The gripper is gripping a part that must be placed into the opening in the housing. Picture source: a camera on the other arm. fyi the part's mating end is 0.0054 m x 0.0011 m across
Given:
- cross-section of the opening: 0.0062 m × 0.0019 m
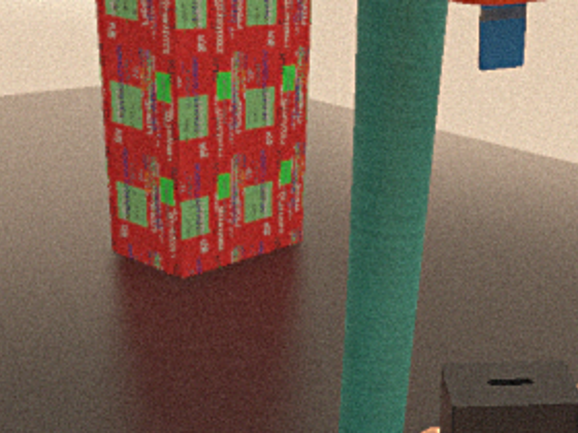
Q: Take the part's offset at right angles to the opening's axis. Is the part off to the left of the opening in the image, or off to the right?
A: It's off to the left.
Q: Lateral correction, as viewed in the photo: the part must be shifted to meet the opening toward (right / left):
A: Right
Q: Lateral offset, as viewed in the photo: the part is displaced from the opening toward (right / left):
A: Left
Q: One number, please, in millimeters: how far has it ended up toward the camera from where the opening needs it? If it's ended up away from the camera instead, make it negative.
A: -3 mm
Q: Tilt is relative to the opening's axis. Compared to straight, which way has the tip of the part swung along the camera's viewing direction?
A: Away from the camera
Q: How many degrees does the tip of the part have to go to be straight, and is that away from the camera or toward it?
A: 7.2°, toward the camera
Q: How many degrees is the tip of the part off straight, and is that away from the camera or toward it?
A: 7.2°, away from the camera
